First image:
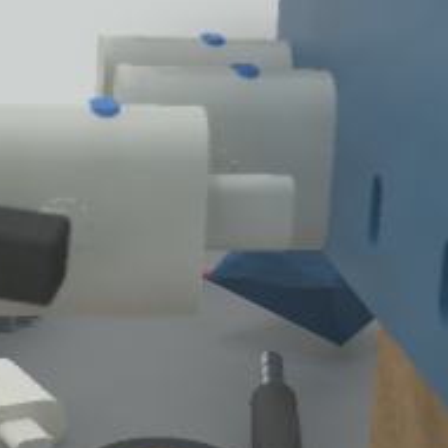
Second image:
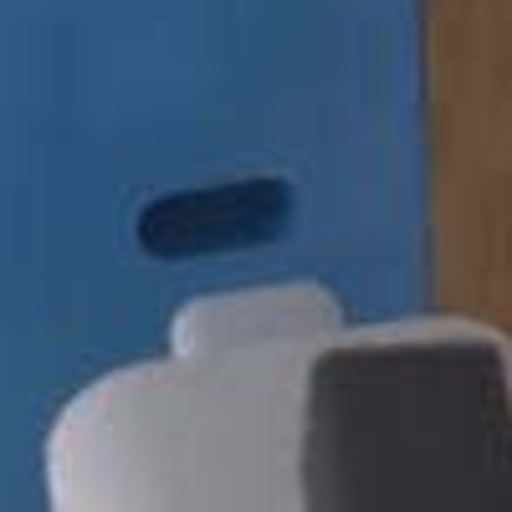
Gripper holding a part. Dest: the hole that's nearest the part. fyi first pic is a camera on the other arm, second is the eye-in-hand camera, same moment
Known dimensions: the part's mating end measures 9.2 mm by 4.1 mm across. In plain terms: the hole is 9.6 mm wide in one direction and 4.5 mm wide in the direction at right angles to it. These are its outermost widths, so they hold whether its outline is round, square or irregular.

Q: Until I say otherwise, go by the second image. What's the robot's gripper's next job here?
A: It's lined up and straight, so guide it straight in.
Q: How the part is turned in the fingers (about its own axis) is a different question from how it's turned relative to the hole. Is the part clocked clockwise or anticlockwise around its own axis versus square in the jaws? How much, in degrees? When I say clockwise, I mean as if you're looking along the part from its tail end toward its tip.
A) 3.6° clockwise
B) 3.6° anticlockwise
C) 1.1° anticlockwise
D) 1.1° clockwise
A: B
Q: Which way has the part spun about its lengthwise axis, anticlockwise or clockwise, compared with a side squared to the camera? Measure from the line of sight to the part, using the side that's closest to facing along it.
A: clockwise
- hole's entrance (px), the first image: [375, 213]
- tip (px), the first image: [289, 213]
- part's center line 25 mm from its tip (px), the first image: [80, 210]
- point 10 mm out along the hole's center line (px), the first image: [293, 213]
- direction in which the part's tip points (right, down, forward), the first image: [0.99, 0.01, 0.14]
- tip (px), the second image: [252, 319]
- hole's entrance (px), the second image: [219, 219]
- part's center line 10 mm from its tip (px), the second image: [287, 427]
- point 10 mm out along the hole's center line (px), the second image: [249, 313]
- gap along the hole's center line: 10.5 mm
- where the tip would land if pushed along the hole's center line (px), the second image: [220, 220]
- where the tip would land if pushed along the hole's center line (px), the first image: [374, 214]
